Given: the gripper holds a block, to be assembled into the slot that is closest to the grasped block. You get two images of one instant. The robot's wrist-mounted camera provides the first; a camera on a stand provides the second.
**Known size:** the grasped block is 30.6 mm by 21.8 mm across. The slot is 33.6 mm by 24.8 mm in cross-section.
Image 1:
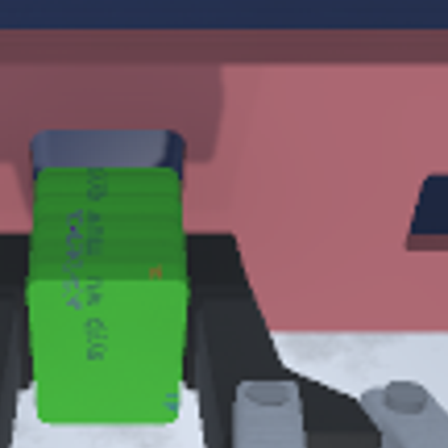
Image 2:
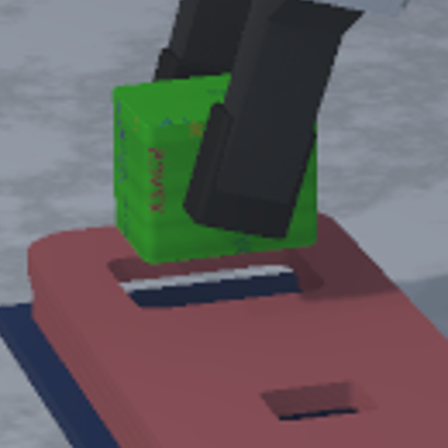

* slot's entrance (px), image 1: (107, 214)
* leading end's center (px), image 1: (107, 244)
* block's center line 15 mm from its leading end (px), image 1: (107, 310)
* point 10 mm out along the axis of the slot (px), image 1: (107, 254)
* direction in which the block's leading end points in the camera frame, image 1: [0.00, -0.70, 0.71]
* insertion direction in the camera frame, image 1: [0.00, -0.70, 0.71]
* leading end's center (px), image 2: (214, 233)
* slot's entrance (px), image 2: (215, 274)
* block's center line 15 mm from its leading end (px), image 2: (214, 150)
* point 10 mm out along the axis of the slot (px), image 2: (214, 219)
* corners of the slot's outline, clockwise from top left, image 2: (102, 260), (286, 238), (330, 288), (140, 311)
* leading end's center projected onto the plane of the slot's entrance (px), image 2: (215, 274)
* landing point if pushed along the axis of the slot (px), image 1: (107, 214)
